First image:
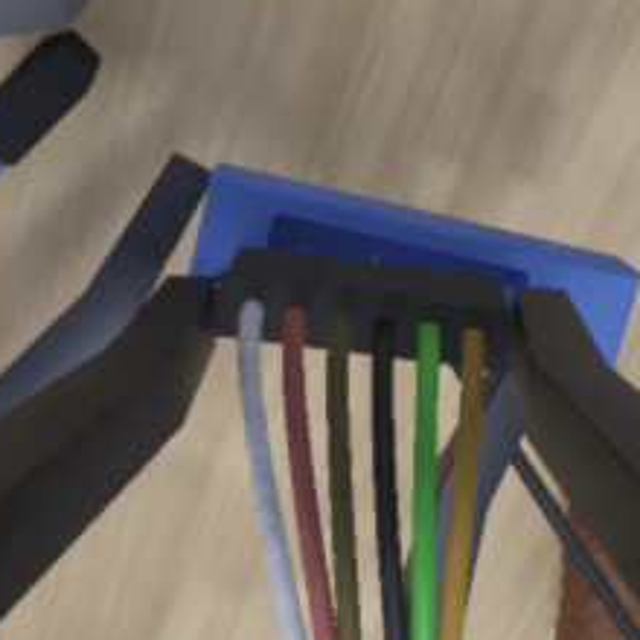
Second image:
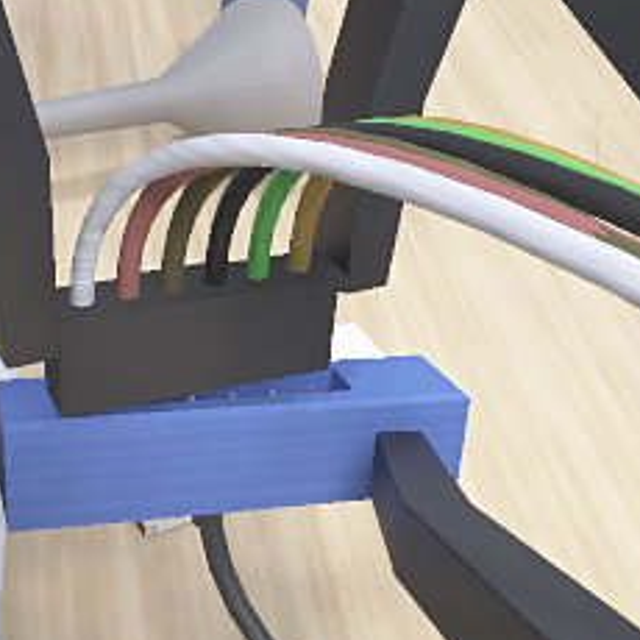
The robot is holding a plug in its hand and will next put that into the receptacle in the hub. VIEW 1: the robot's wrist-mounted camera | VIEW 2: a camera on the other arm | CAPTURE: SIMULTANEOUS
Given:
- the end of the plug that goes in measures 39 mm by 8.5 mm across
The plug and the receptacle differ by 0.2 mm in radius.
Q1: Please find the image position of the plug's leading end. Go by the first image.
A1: (366, 287)

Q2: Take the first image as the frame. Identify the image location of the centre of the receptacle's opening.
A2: (396, 271)

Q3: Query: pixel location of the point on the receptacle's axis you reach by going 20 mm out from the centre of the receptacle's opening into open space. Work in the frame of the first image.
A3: (407, 299)

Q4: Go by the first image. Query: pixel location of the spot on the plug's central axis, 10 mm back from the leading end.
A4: (363, 312)

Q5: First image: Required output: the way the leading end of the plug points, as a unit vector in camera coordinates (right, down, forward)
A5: [0.09, -0.34, 0.94]

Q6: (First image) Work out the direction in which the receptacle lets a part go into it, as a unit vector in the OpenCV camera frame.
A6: [0.00, -0.20, 0.98]

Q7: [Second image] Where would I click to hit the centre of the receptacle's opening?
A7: (212, 386)

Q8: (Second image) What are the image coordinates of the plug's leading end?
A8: (190, 377)

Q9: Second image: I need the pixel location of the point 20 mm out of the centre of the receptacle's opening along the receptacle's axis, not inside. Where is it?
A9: (218, 249)

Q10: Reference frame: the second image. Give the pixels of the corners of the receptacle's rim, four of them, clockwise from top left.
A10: (69, 382), (332, 366), (354, 390), (78, 408)

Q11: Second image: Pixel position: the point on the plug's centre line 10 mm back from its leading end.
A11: (192, 313)

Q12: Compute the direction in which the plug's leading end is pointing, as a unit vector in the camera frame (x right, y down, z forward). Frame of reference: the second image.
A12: [-0.03, 0.81, 0.58]

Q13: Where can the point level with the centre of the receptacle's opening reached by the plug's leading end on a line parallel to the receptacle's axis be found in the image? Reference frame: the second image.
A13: (190, 396)

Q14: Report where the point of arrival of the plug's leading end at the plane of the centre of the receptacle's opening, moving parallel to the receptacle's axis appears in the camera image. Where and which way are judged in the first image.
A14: (365, 284)

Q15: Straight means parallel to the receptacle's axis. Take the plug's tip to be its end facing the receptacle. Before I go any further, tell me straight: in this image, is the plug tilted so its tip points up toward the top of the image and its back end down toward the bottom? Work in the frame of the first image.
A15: Yes

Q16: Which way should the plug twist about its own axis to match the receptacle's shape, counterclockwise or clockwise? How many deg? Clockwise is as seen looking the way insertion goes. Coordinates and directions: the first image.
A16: clockwise, 7°

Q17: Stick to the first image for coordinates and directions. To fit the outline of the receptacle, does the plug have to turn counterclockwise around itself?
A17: no

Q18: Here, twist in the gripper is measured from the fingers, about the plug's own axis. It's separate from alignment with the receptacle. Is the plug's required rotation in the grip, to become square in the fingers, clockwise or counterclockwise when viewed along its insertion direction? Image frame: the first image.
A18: Counterclockwise

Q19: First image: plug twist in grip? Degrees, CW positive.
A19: +5°

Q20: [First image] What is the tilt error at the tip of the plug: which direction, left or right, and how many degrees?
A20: Right, 5°

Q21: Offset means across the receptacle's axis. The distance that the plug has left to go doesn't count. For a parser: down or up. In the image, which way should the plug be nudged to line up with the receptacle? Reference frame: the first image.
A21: up

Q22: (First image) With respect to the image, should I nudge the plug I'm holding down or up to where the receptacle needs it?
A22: up

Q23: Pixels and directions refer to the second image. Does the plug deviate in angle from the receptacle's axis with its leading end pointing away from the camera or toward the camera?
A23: away
